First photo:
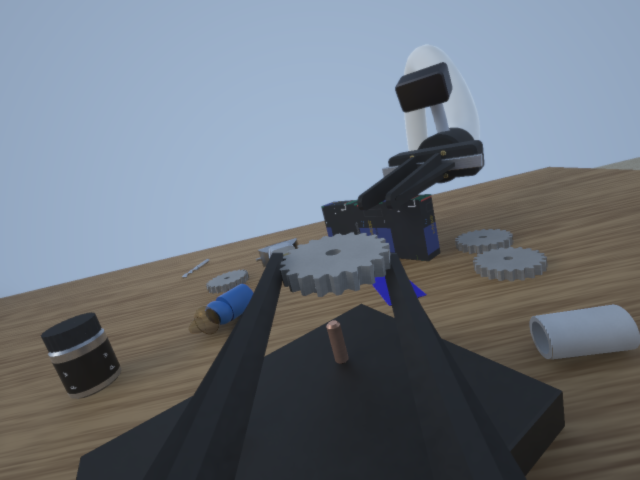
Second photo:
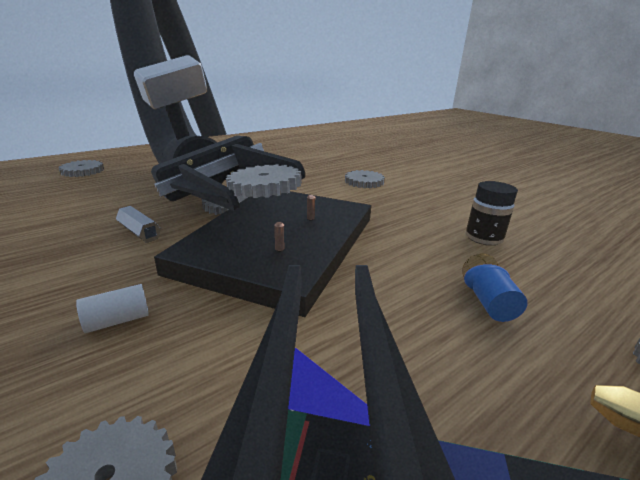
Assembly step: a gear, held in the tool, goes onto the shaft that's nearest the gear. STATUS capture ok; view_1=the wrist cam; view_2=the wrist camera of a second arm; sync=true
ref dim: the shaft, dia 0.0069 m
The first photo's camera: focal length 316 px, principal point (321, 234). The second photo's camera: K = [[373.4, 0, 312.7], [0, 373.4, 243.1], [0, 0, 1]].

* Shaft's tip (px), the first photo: (332, 322)
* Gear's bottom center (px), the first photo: (336, 268)
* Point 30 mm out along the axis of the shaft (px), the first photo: (318, 266)
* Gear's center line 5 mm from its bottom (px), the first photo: (334, 258)
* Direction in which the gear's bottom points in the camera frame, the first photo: [0.19, 0.93, 0.31]
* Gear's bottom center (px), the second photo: (265, 185)
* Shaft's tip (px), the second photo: (279, 223)
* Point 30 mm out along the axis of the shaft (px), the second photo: (278, 183)
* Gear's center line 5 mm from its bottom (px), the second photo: (264, 178)
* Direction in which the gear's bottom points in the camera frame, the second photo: [0.06, 0.90, 0.44]
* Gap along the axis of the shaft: 29 mm
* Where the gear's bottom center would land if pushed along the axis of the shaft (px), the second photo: (266, 224)
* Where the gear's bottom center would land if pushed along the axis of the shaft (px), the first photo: (349, 323)
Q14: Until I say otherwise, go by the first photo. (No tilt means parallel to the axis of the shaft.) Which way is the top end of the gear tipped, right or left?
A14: It's tipped right.
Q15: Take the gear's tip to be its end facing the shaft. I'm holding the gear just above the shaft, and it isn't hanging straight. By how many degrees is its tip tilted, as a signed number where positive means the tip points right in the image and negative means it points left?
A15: -2°
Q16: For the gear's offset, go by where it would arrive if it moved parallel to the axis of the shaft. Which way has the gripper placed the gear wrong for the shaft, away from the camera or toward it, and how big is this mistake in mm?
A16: Toward the camera, 4 mm.
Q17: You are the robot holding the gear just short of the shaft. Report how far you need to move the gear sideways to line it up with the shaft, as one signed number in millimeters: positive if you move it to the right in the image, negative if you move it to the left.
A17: -8 mm
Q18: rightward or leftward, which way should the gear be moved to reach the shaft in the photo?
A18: leftward
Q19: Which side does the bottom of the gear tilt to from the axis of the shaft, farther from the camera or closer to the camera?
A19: Farther
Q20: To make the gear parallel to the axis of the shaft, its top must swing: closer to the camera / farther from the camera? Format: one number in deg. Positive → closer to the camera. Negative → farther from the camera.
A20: -4
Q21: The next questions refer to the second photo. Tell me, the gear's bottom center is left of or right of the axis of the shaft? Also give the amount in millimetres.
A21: 9 mm left
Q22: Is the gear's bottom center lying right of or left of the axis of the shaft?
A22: Left
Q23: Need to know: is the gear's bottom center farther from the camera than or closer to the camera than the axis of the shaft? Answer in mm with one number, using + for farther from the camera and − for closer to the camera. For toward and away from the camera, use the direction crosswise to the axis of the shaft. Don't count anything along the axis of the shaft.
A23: -1
